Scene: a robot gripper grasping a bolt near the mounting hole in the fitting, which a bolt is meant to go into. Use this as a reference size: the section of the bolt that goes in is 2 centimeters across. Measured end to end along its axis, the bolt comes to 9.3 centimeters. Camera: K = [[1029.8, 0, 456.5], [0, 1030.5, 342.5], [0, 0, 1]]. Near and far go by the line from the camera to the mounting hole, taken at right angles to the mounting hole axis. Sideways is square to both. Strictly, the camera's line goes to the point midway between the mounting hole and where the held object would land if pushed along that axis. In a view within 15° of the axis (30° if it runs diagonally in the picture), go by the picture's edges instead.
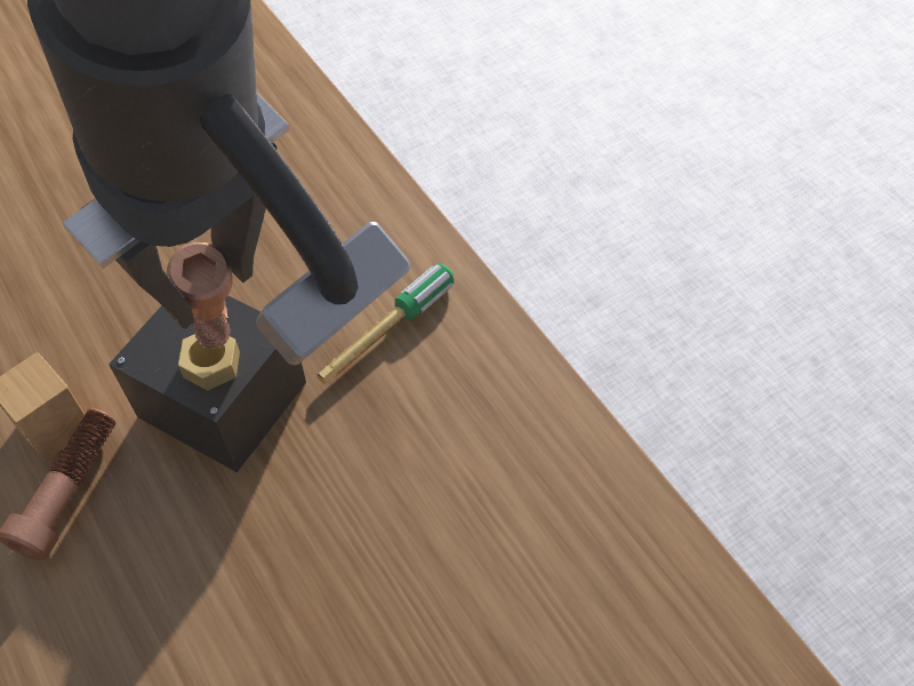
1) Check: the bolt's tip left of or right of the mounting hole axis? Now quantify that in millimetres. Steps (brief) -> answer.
Tip at (212, 333), mounting hole at (206, 351)
Gap along the axis ≈ 11.1 mm
Pushed straight in, it lands at (216, 344)
Its miss has a component of 12.2 px right
Scale that way ≈ 1.76 px/mm
Offset = 12.2 / 1.76 = 6.9 mm
So: right, 6.9 mm
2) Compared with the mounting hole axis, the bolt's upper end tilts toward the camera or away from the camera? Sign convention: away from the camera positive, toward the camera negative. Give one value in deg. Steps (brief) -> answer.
If it were straight, the bolt would be seen about 37° from end-on
It's seen about 20° from end-on
Its upper end leans 37 - 20 = 17° toward the camera, so its tip points away from the camera
So: -17
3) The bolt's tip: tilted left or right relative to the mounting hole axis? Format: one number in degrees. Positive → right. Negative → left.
-2
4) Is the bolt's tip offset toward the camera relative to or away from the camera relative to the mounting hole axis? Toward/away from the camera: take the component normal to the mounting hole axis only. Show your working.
Tip at (212, 333), mounting hole at (206, 351)
Gap along the axis ≈ 11.1 mm
Pushed straight in, it lands at (216, 344)
Its miss has a component of 4.0 px away from the camera
Scale that way ≈ 1.4 px/mm
Offset = 4.0 / 1.4 = 2.9 mm
So: away
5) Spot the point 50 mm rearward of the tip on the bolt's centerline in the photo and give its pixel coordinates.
(205, 301)
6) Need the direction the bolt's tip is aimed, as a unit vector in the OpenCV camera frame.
[-0.15, 0.33, 0.93]
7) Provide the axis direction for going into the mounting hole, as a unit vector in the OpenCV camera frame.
[0.01, 0.55, 0.83]
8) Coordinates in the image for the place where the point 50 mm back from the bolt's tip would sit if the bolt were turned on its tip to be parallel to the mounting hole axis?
(193, 280)
